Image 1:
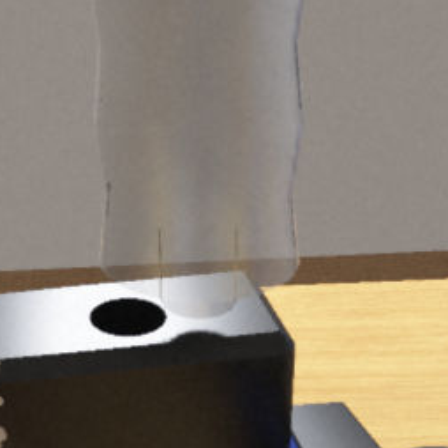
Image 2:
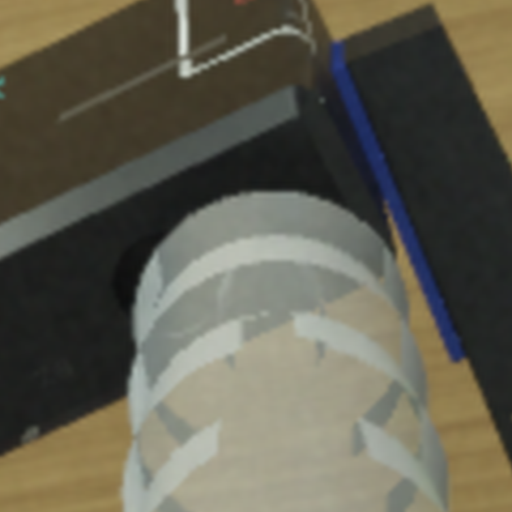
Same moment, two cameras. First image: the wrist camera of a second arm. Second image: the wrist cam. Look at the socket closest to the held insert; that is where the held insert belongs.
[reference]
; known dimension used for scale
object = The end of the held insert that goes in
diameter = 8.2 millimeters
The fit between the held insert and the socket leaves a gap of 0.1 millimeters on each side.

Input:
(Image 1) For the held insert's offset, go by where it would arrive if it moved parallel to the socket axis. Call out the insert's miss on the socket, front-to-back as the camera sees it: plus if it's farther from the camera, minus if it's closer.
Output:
-2.0 mm
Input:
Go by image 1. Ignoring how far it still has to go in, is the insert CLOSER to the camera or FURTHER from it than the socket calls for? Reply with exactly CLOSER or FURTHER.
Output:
CLOSER
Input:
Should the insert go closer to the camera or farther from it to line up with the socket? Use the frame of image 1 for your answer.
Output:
Farther
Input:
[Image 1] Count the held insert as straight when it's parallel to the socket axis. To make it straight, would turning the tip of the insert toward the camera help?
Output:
No
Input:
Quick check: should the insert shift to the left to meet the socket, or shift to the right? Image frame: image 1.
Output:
It should shift to the left.
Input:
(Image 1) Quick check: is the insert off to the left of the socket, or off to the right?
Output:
It's off to the right.
